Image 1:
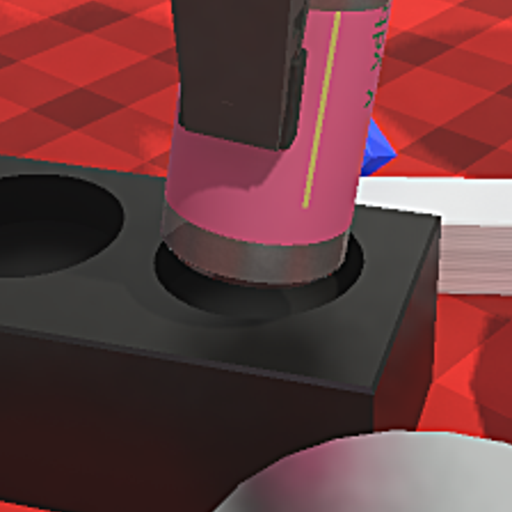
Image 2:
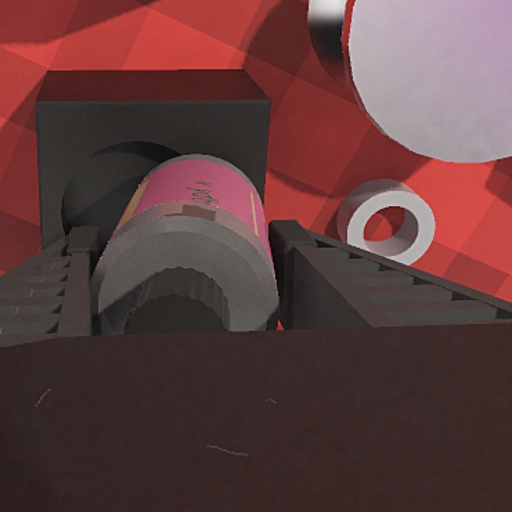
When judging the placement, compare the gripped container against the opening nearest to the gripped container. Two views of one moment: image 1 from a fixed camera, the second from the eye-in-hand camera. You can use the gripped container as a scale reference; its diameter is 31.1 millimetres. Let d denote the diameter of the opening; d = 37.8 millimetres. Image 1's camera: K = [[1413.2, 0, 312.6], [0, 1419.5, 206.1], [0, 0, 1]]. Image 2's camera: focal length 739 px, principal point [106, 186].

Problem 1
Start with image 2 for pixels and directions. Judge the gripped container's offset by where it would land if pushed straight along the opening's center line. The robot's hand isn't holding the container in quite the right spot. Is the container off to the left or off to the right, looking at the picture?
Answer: It's off to the right.
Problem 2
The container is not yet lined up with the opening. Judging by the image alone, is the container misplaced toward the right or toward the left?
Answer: Toward the right
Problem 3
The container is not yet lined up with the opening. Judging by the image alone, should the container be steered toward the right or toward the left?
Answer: Toward the left
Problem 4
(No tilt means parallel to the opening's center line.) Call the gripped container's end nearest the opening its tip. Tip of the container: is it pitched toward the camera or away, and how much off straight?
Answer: Away, 9°
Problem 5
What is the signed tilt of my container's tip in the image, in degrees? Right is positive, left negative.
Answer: 7°
